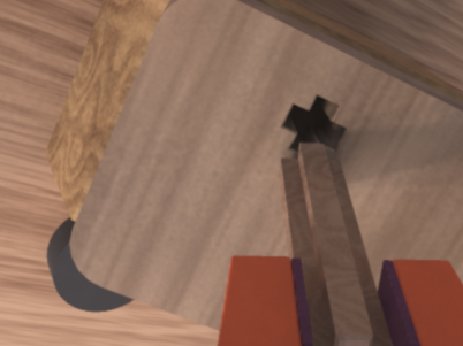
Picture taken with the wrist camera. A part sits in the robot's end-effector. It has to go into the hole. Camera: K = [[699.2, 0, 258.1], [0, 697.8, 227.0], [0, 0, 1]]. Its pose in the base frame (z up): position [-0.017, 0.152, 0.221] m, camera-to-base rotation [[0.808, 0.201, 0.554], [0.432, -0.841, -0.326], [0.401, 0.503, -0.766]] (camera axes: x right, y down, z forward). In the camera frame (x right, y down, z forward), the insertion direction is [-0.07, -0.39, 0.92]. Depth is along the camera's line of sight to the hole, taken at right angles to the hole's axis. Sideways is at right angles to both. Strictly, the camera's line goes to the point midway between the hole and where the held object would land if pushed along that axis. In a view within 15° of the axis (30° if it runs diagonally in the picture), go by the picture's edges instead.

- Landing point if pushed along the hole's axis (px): [307, 164]
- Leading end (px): [308, 168]

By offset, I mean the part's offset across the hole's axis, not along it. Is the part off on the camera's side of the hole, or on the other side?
the other side

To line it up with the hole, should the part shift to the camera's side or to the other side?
the camera's side

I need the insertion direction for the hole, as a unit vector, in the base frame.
[0.37, 0.00, -0.93]

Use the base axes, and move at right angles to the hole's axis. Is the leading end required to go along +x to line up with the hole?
No

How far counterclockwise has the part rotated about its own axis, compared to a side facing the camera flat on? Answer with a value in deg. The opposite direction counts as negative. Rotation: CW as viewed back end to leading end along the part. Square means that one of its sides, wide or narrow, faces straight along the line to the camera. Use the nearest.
-15
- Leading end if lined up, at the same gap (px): [316, 130]

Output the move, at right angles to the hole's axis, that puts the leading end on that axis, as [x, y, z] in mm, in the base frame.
[-2.4, 8.6, -1.0]
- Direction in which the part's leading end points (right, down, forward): [-0.03, -0.53, 0.84]

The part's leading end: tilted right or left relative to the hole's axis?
Right

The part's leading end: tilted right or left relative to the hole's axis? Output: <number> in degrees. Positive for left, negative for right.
-6
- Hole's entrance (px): [314, 127]

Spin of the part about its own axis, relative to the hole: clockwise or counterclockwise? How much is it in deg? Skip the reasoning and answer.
Counterclockwise, 23°

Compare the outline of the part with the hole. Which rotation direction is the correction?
Clockwise
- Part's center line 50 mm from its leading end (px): [336, 306]

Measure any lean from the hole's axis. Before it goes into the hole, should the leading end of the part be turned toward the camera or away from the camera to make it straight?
away
